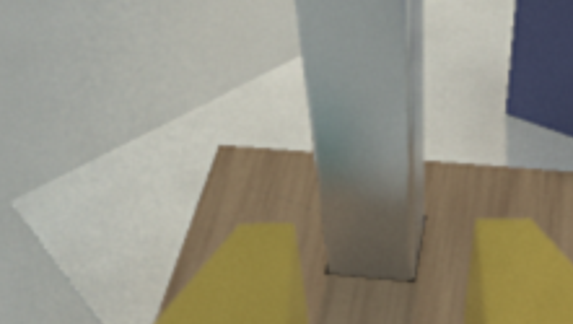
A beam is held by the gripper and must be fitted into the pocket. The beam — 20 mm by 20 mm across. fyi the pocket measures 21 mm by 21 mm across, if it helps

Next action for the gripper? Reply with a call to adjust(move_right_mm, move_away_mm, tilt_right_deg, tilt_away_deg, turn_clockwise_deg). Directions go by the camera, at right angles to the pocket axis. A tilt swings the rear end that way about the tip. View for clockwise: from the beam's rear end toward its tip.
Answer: adjust(-0.1, 0.3, 0, 0, 0)
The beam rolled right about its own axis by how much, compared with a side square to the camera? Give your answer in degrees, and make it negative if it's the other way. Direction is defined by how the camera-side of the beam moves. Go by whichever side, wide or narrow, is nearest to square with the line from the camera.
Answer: -11
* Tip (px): (377, 244)
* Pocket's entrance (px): (376, 243)
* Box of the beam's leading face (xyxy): [326, 209, 425, 281]
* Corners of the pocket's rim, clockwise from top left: (340, 207), (426, 214), (415, 282), (323, 274)
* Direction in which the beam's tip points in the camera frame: [0.04, 0.58, 0.81]
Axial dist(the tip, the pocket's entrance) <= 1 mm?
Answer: Yes
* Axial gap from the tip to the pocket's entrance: 0 mm
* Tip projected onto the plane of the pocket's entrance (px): (377, 244)
